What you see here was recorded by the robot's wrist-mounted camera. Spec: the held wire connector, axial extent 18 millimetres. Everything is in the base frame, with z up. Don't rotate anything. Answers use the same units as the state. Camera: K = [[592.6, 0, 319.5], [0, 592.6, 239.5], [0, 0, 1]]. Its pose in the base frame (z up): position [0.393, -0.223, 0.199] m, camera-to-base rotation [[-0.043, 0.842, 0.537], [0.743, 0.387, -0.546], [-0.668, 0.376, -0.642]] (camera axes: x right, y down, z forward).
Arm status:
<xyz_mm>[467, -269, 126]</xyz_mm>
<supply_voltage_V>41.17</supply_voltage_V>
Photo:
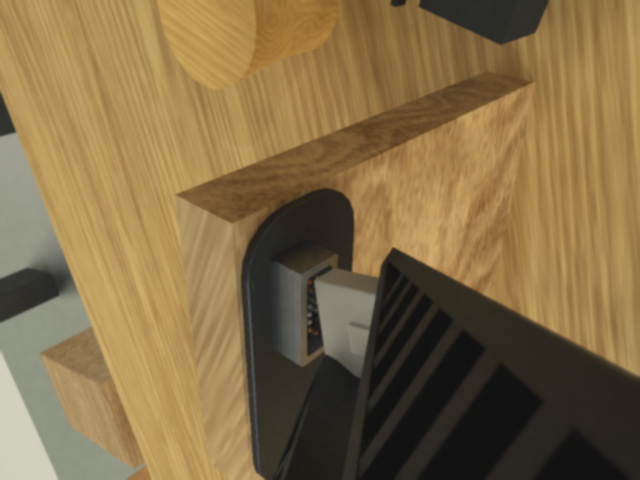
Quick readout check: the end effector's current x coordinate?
467 mm

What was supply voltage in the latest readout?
41.17 V

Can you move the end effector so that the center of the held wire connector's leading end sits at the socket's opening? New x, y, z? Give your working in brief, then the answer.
Now at [467, -269, 126]
Move by [0, -3, 0]
x: 467 + 0 = 467
y: -269 - 3 = -272
z: 126 + 0 = 126
Answer: [467, -272, 126]
